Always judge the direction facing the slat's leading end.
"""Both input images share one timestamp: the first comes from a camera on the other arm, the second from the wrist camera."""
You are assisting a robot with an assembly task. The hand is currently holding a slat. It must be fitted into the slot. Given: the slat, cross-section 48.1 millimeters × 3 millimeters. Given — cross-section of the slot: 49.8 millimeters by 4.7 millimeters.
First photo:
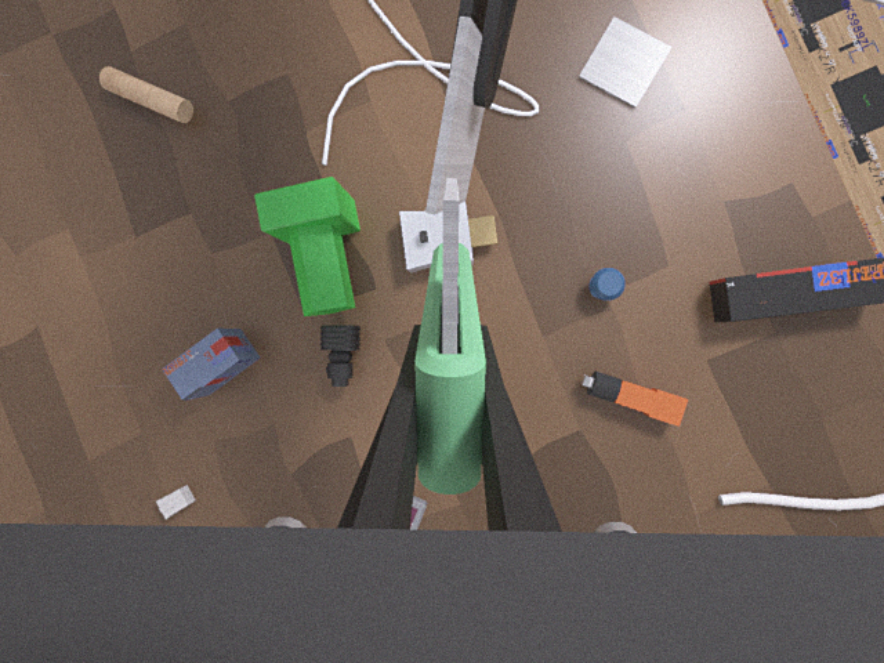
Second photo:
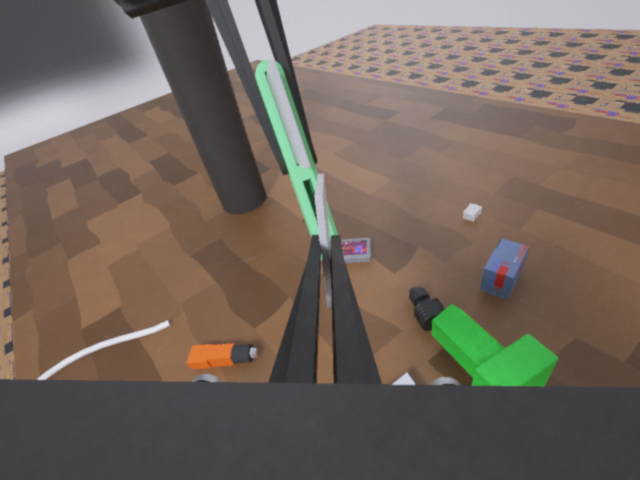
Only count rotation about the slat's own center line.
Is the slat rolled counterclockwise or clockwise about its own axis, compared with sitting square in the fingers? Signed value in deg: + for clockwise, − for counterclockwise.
+6.0
